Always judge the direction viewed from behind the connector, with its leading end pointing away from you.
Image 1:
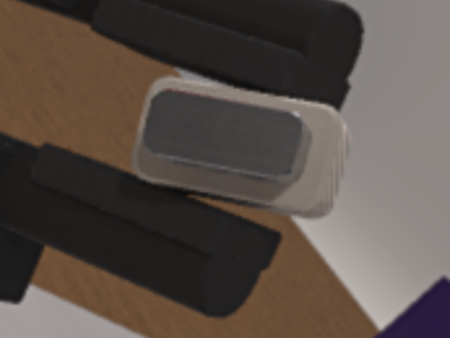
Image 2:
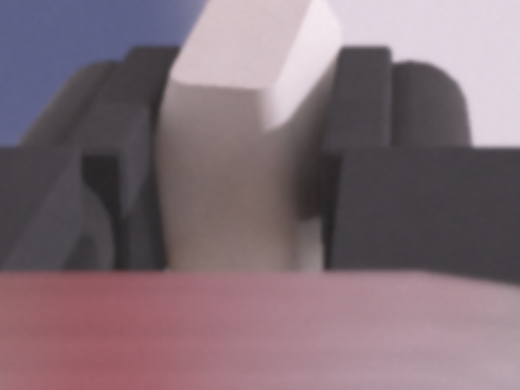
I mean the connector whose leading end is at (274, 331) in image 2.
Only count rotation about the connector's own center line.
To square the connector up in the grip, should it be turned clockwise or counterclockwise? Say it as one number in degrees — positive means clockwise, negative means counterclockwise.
-9.4

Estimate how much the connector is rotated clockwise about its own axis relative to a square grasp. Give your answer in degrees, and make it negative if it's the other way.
9.4
